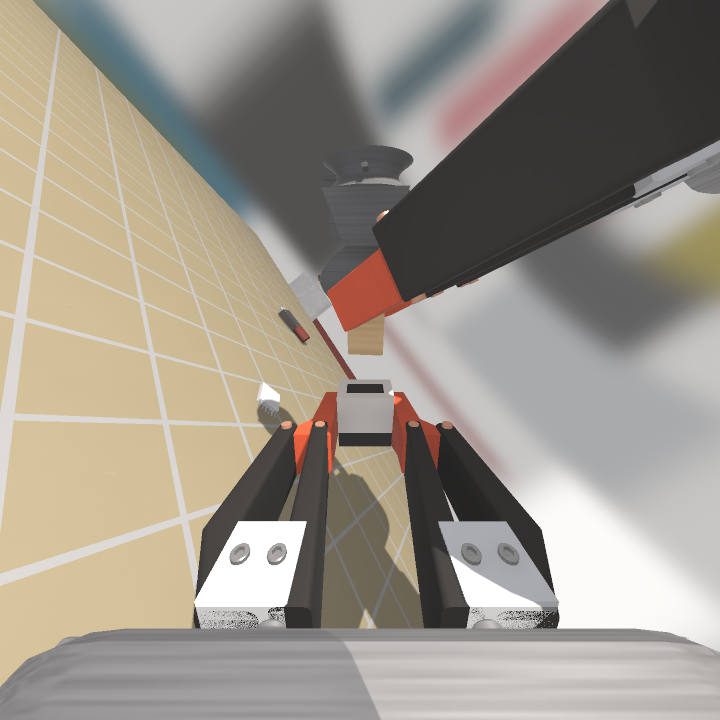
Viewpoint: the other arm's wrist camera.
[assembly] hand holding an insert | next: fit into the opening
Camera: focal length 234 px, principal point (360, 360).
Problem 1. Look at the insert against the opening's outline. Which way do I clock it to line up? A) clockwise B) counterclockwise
B
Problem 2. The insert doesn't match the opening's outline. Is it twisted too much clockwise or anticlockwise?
clockwise
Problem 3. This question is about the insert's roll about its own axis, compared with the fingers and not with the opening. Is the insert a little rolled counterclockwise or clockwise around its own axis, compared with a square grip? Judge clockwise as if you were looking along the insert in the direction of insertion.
counterclockwise
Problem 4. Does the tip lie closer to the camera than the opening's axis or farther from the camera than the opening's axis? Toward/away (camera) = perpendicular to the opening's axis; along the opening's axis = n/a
farther
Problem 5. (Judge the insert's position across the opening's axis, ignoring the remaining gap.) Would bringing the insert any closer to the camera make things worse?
No
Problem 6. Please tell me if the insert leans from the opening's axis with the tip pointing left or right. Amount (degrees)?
0°
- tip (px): (365, 352)
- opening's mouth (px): (365, 388)
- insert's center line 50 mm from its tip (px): (366, 255)
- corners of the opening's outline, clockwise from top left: (347, 383), (382, 383), (384, 392), (346, 392)
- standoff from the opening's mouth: 21.6 mm
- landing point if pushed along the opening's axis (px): (365, 385)
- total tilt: 0°
